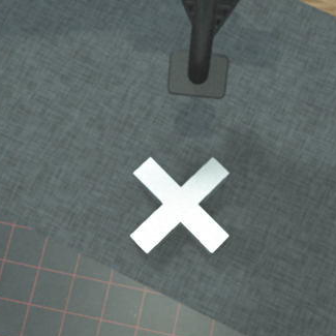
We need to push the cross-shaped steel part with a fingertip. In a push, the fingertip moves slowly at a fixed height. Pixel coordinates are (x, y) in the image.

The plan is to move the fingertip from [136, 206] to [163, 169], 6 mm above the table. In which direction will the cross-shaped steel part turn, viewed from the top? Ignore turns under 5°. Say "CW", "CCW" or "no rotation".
CW
